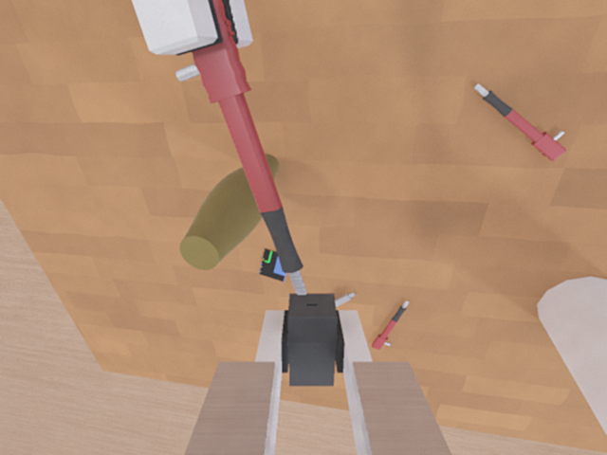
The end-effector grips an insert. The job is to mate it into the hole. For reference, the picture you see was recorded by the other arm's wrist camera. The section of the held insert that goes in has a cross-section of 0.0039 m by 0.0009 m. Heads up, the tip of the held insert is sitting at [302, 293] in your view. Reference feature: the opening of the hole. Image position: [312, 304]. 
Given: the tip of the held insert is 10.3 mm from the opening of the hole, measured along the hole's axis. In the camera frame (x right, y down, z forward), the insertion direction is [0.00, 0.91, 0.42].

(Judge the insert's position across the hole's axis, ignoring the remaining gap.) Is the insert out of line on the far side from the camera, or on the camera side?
On the camera side, 8 mm.
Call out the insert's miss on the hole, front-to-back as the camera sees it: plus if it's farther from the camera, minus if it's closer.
-8 mm
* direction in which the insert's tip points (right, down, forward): [0.29, 0.88, 0.39]
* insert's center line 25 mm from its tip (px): [278, 228]
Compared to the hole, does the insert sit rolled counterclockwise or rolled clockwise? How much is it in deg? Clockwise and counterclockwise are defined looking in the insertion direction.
Hard to tell from this view: somewhere between 44° clockwise and 9° clockwise. I'd look again from closer, or from another side.
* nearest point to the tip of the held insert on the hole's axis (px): [312, 280]
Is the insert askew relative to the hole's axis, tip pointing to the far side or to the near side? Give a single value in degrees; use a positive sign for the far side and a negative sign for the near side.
0
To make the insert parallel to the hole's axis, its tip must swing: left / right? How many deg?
17° left
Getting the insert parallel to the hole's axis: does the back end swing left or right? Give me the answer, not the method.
right
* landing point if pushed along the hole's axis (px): [302, 318]
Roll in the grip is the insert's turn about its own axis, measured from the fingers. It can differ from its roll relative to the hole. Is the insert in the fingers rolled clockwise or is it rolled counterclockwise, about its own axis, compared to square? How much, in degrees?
Unclear from this view: somewhere between 6° clockwise and 28° counterclockwise. A closer look or another angle would help.
